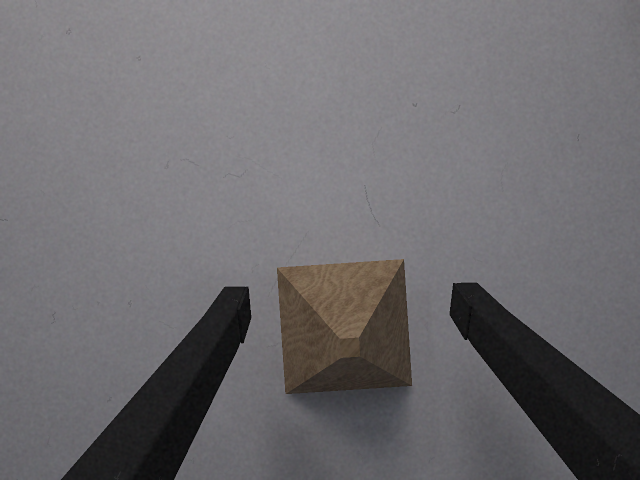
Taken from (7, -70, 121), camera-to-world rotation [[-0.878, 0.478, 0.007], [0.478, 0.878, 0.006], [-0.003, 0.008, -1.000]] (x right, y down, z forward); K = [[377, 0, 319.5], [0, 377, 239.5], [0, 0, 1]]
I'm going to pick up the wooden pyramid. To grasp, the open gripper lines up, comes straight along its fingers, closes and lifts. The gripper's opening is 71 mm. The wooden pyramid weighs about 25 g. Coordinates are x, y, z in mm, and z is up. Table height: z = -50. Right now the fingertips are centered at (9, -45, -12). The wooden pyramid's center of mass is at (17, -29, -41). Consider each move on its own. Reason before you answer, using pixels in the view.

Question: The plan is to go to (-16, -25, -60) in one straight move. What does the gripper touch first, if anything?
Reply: Path of the gripper's tip: (350, 300) to (409, 295)
Height above the table: 38 mm to -10 mm
After 29 mm, a finger hits the wooden pyramid at (299, 312).
Answer: The wooden pyramid

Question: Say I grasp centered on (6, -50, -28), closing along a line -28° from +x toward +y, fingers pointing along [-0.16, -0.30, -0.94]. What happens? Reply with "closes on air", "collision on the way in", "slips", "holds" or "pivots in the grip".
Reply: Open fingertips: (257, 280) and (436, 277)
Their height above the table: 22 mm
Way in: clear.
Between the pads: nothing. They close 4 mm to the side of it.
Answer: closes on air
